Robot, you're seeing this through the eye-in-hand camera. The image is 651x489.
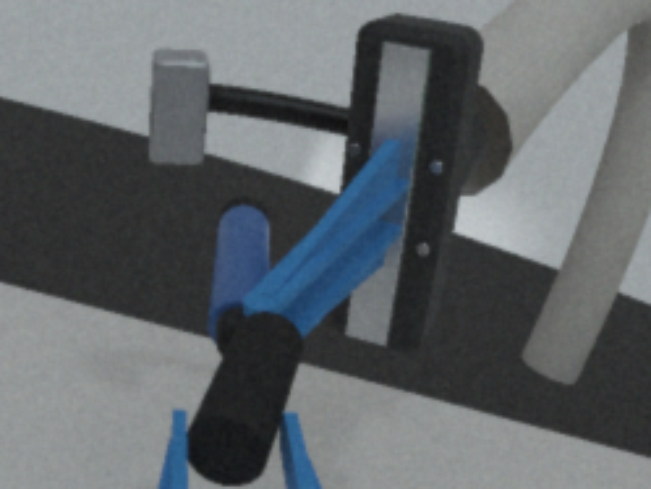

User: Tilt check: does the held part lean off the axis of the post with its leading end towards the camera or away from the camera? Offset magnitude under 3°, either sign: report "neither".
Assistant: neither
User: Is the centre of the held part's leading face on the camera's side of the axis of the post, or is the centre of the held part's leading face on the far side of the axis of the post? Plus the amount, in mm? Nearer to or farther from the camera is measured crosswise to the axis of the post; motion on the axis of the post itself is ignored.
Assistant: camera's side, 11.8 mm
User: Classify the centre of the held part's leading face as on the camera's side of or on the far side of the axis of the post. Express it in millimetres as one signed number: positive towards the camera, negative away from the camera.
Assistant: 11.8
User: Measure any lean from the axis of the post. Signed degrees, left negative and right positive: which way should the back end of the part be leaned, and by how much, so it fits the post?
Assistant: +12°
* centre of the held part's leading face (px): (268, 342)
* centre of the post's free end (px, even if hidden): (238, 356)
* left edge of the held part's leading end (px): (234, 338)
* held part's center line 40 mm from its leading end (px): (228, 445)
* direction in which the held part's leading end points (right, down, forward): [0.24, -0.50, 0.83]
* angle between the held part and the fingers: 17°
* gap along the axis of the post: 13.0 mm
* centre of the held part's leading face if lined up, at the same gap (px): (237, 385)
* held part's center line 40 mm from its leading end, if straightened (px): (270, 449)
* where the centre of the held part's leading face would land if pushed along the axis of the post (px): (268, 315)
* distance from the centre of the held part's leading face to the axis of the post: 13.8 mm
